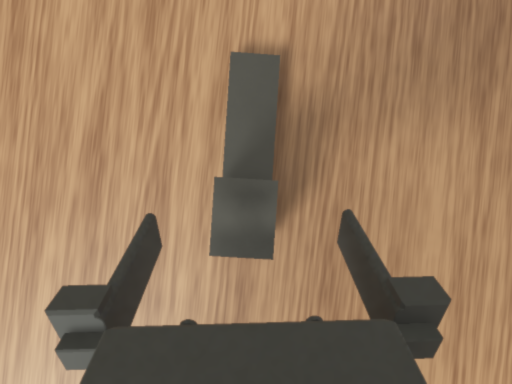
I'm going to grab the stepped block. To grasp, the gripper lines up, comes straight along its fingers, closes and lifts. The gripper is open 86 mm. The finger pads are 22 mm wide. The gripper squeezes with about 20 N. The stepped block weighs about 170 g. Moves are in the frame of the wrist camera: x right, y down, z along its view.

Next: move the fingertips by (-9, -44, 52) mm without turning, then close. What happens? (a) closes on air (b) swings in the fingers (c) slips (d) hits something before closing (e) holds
c
